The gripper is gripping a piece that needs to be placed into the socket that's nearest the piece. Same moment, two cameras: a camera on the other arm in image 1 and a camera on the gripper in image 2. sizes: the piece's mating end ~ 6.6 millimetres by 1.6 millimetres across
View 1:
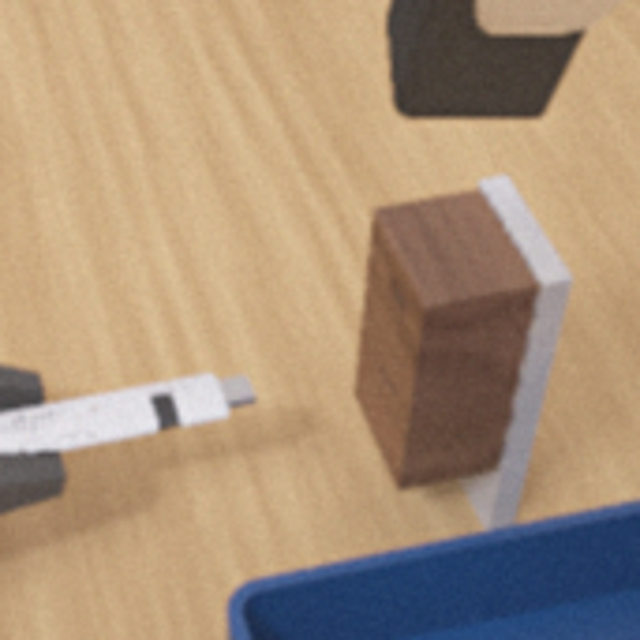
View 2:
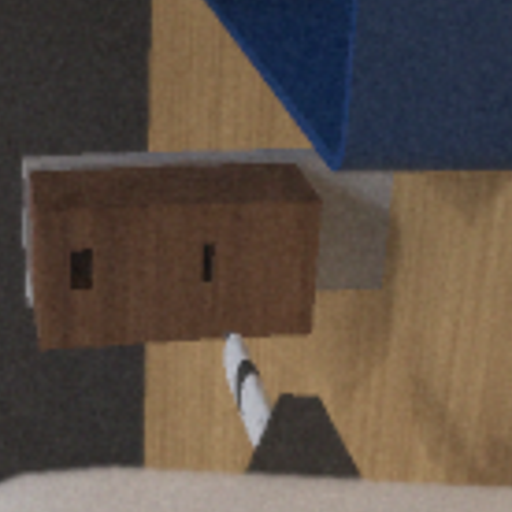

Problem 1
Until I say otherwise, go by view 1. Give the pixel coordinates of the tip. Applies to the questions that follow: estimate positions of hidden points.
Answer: [251, 388]
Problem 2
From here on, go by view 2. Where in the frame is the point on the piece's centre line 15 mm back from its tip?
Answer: [252, 399]
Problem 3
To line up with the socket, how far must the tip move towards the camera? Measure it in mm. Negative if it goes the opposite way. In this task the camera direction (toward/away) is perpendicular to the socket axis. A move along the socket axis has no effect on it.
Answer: +3.5
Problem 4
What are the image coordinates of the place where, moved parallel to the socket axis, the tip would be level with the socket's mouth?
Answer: [205, 285]
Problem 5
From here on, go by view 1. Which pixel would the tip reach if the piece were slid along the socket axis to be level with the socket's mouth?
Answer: [379, 363]
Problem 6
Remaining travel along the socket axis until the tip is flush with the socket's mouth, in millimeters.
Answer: 23.5 mm
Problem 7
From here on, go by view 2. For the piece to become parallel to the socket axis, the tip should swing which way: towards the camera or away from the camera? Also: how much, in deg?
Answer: 0 degrees
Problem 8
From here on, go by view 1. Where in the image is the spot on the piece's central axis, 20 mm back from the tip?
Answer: [139, 411]
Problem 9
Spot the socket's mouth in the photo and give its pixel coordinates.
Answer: [387, 381]
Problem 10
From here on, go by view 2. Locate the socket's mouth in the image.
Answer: [208, 263]
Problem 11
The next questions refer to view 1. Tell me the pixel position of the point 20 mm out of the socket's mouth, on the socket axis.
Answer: [277, 403]
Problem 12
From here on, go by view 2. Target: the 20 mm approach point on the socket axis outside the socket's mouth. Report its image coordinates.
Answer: [231, 316]
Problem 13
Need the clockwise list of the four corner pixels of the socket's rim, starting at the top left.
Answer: [203, 244], [214, 243], [213, 282], [202, 282]
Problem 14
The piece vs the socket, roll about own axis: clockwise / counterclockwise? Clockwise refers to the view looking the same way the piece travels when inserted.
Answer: counterclockwise
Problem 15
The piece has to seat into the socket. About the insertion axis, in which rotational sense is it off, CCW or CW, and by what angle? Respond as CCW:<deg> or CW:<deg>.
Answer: CCW:11
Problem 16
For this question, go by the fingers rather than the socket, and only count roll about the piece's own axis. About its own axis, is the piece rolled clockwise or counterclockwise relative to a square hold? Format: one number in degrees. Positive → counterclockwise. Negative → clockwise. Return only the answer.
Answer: +11
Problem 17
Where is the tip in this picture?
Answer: [232, 350]
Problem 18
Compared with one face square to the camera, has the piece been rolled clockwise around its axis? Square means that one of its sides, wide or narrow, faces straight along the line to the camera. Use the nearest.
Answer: yes
